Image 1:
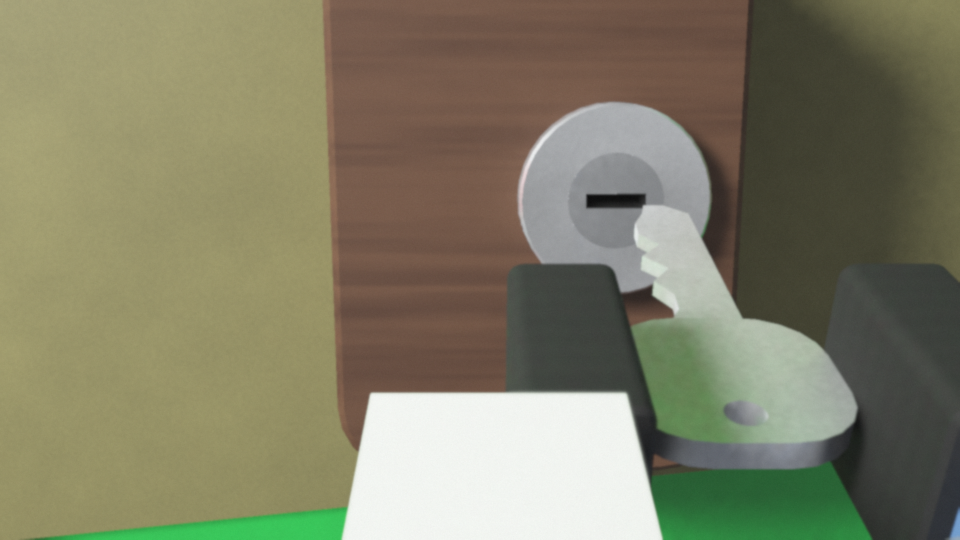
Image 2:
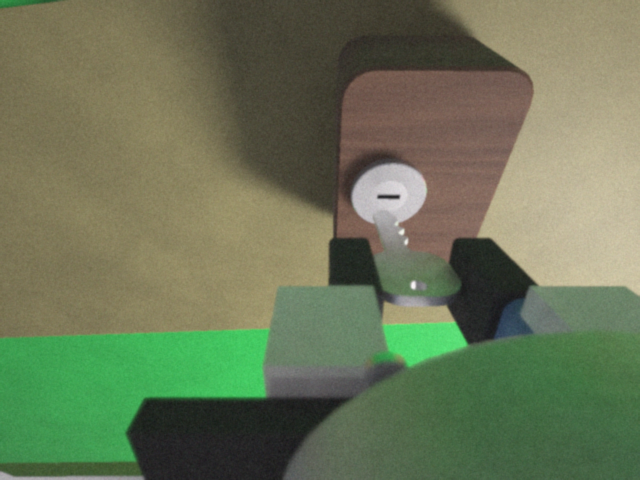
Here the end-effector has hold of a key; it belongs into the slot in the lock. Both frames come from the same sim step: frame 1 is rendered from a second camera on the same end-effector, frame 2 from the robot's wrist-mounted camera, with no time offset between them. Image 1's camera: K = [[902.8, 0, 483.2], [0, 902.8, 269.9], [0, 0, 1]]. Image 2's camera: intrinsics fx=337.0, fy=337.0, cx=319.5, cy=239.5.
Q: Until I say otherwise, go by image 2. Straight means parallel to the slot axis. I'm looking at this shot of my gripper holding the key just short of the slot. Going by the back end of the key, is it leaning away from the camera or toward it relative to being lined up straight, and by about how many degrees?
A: Toward the camera, 14°
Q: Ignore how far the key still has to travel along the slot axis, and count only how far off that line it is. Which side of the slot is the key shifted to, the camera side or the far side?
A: The camera side, 1.1 mm.
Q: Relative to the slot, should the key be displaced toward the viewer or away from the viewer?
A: Away from the viewer
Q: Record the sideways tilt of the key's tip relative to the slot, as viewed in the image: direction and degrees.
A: Left, 6°
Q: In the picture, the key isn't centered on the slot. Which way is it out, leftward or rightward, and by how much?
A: Leftward, 3.2 mm
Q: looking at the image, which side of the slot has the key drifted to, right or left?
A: left
